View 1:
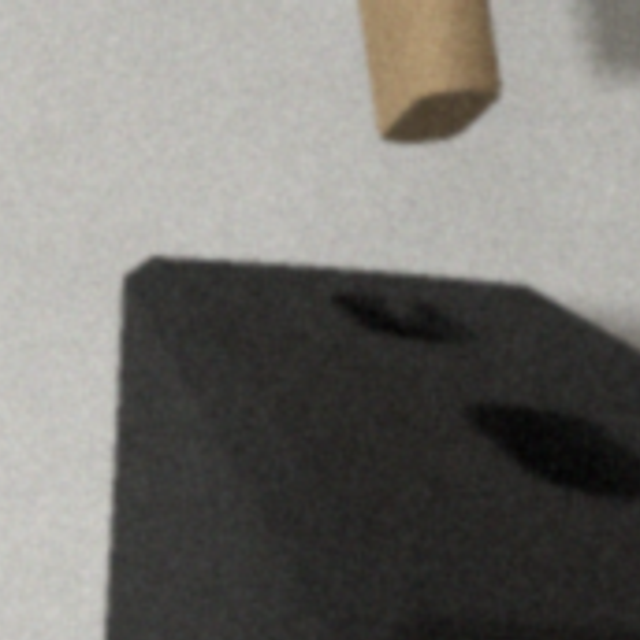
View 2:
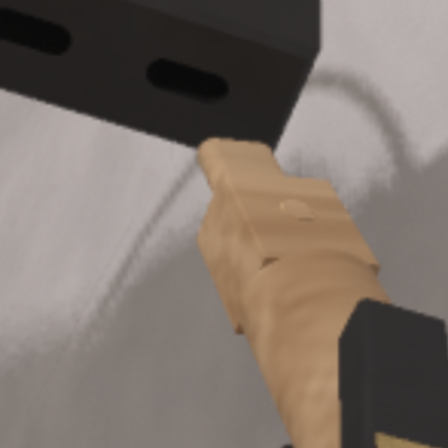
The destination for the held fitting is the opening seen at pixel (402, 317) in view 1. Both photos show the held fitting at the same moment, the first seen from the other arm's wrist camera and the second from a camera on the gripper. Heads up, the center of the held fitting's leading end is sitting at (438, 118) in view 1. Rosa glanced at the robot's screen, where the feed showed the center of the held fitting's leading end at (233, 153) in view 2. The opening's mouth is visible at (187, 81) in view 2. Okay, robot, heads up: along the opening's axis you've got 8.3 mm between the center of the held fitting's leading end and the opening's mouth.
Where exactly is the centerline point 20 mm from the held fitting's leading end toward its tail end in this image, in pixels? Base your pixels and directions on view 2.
(283, 249)
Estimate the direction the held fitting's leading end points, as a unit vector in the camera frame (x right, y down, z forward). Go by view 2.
[-0.35, -0.45, 0.82]
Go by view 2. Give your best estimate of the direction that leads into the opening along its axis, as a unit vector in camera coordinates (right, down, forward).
[0.00, -0.48, 0.88]
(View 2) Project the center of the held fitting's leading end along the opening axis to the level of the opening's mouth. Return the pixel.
(237, 116)
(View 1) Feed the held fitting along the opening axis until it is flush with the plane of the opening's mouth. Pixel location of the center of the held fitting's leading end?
(423, 291)
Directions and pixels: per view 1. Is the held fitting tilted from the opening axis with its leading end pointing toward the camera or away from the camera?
Toward
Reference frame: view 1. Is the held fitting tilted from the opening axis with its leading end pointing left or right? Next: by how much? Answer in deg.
12 degrees right
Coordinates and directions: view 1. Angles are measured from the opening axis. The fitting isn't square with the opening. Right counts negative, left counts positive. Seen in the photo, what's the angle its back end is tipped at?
12°
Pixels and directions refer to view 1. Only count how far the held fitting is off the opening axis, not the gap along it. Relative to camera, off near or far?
Far
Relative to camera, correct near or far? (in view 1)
Near
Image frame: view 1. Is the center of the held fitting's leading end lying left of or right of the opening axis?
Right
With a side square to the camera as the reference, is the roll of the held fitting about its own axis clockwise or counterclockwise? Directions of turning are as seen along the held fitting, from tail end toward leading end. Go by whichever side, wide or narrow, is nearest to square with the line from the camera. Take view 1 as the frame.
Counterclockwise
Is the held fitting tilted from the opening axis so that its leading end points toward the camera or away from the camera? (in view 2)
Away
